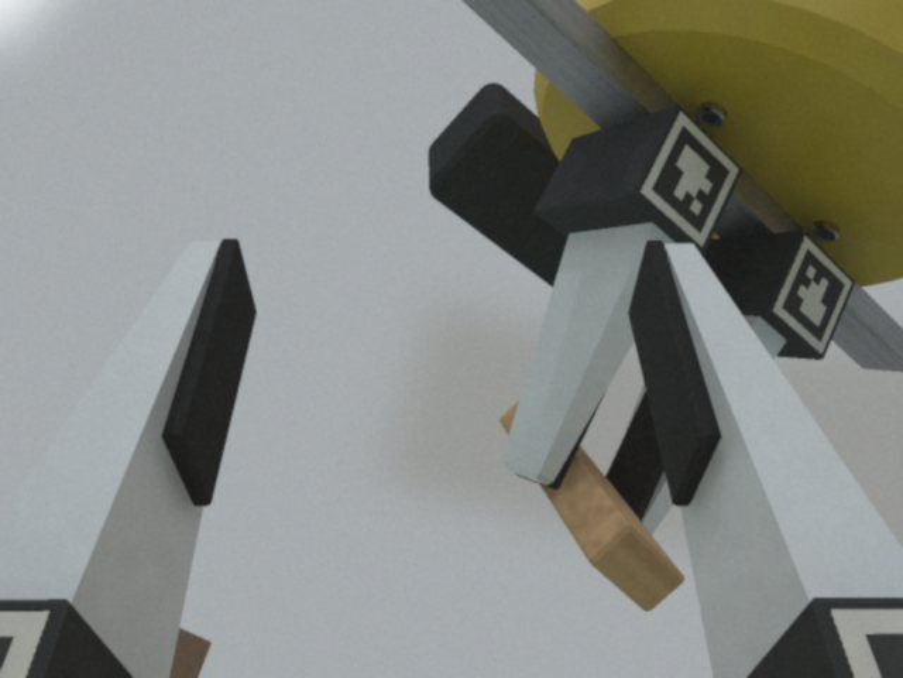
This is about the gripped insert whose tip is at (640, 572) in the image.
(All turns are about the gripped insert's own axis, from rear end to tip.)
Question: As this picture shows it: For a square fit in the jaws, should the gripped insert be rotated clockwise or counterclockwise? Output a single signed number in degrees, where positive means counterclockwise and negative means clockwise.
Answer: 10
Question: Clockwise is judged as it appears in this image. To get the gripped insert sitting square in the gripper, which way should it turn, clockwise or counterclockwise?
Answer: counterclockwise
